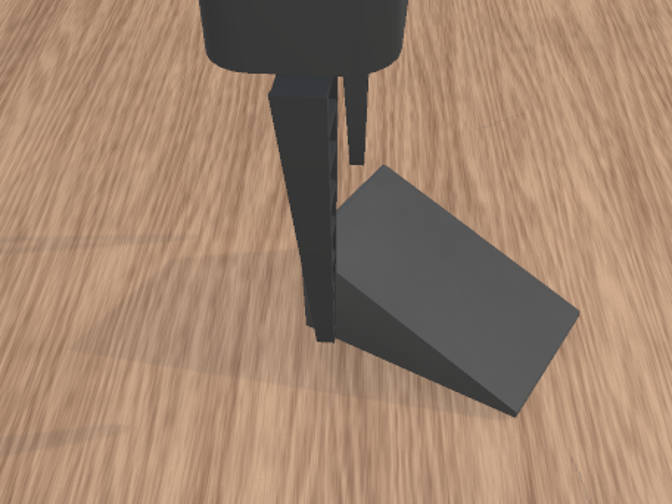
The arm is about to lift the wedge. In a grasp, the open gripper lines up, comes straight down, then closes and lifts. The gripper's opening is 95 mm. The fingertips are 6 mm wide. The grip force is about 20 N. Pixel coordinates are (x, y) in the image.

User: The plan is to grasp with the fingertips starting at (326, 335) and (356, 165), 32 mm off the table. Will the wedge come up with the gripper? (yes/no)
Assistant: no
